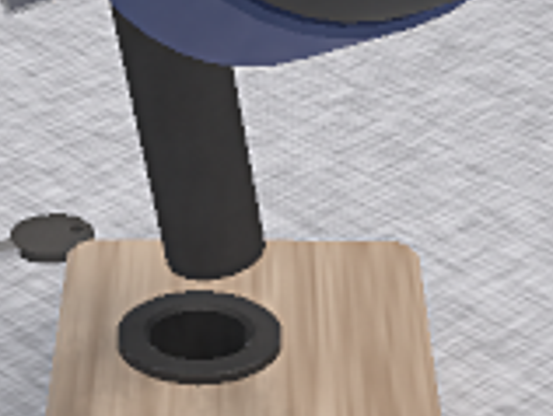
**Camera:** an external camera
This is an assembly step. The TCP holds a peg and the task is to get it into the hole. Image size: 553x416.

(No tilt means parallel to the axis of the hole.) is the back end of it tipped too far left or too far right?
left
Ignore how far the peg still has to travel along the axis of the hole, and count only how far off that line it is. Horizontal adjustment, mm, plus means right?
-3.8 mm
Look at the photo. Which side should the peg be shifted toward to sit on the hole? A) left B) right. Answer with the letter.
A
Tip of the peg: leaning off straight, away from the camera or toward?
Away
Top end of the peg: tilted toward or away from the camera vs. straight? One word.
toward
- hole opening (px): (199, 330)
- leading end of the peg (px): (215, 252)
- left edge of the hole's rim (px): (149, 330)
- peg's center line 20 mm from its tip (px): (200, 178)
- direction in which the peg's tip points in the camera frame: [0.19, 0.76, 0.62]
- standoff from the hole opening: 21.1 mm
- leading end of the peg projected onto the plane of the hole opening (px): (215, 330)
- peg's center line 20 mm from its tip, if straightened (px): (216, 174)
